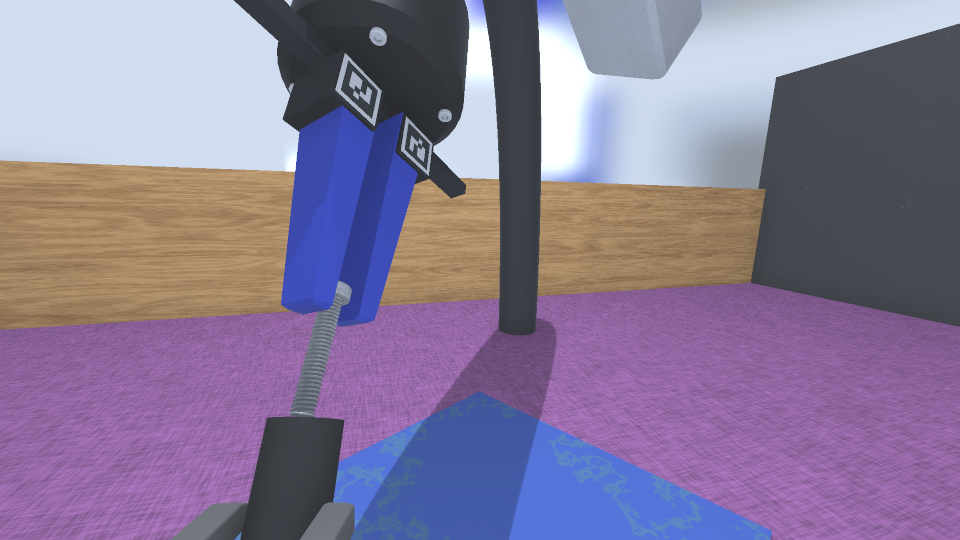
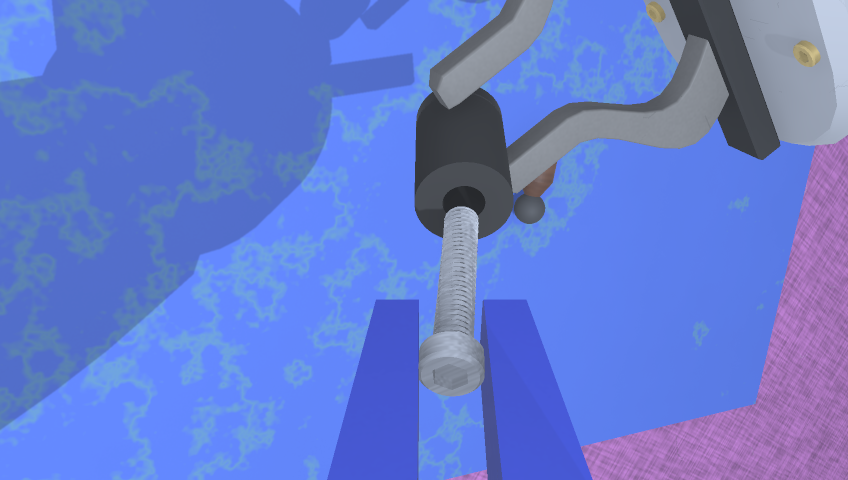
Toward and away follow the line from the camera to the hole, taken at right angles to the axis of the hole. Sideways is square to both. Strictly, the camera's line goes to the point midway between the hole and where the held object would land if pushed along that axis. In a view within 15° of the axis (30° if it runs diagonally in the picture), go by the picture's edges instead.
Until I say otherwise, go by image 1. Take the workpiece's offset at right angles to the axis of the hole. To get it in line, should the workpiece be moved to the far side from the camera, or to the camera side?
To the camera side, 2.3 mm.
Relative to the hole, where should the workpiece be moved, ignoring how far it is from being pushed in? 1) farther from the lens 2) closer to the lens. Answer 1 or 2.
2
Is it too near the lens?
No
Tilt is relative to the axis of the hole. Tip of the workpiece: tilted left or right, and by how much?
Left by 4°
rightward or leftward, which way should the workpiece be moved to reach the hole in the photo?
rightward
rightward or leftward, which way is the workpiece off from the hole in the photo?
leftward
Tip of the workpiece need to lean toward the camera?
No
